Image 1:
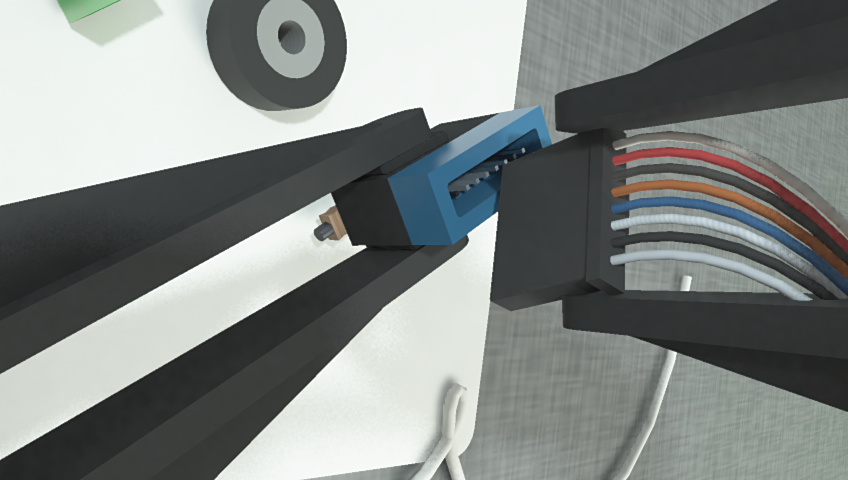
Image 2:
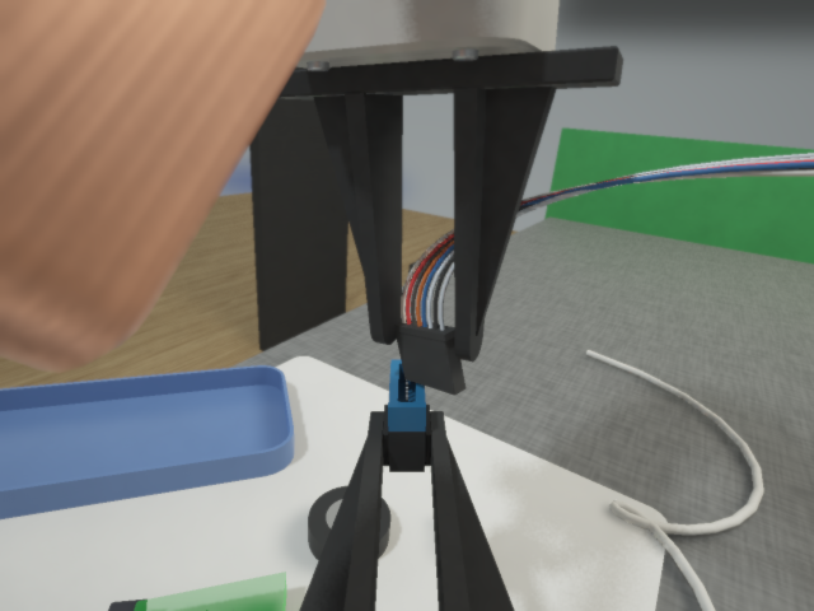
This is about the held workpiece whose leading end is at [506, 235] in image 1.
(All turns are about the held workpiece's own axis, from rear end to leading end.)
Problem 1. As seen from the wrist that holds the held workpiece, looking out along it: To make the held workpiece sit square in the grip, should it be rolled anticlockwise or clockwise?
anticlockwise
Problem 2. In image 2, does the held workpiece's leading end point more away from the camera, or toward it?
away
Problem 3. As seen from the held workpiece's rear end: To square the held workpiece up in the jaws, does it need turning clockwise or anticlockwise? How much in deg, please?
24.4° anticlockwise
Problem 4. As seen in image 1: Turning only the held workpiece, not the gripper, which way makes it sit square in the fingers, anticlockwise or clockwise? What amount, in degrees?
24.4° anticlockwise
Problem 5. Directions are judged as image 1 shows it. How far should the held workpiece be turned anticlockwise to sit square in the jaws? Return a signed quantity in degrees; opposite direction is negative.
24.4
